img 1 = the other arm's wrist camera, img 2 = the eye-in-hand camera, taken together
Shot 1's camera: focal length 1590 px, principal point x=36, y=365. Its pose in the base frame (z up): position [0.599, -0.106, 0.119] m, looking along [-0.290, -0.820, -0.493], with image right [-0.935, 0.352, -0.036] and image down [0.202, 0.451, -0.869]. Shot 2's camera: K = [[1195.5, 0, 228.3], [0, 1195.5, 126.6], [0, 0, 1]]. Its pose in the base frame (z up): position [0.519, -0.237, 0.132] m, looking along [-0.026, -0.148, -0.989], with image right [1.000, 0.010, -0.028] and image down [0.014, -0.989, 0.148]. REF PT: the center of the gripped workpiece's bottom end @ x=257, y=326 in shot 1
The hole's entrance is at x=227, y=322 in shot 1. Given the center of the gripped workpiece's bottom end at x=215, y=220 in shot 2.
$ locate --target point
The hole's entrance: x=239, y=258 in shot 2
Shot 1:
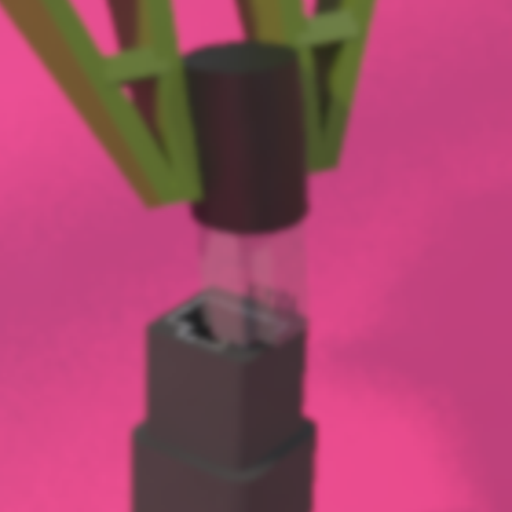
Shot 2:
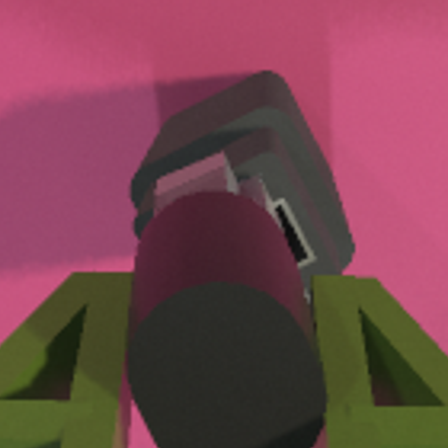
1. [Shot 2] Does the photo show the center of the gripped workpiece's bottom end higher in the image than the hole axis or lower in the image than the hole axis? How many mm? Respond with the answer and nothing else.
Higher, 4 mm
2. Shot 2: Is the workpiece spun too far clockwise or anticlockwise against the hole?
clockwise
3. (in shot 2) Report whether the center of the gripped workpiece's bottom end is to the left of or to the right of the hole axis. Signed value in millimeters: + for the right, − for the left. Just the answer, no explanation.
-2
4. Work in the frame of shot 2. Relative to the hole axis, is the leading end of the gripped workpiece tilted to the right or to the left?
Left
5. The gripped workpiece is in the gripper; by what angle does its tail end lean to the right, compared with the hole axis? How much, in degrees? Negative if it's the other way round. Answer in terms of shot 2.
3.6
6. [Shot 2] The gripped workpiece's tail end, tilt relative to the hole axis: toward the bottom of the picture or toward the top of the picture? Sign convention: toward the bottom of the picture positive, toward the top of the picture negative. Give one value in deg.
4.7
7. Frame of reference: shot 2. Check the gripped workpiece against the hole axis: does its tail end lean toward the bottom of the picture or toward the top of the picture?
Down
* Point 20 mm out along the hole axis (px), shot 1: x=231, y=177
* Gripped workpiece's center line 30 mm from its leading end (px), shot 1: x=241, y=96
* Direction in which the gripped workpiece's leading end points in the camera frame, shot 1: [0.12, 0.89, 0.44]
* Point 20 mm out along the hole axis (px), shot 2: x=234, y=325
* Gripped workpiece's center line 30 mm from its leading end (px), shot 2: x=225, y=354
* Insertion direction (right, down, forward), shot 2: [0.03, -0.15, 0.99]
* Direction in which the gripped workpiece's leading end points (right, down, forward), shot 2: [-0.03, -0.23, 0.97]
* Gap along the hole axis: 1 mm
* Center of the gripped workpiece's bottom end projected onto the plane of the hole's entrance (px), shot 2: x=215, y=218
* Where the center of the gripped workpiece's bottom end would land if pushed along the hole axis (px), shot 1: x=256, y=332
